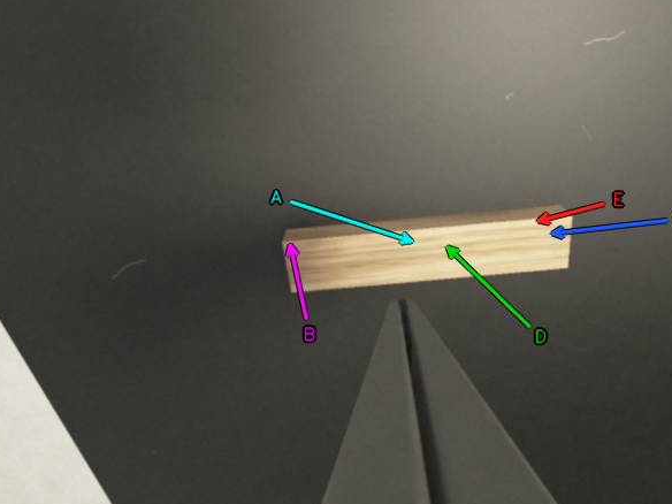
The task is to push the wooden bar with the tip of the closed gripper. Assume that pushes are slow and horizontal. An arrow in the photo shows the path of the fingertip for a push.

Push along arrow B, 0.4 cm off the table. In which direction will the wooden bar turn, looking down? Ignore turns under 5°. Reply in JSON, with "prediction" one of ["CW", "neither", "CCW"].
{"prediction": "CW"}
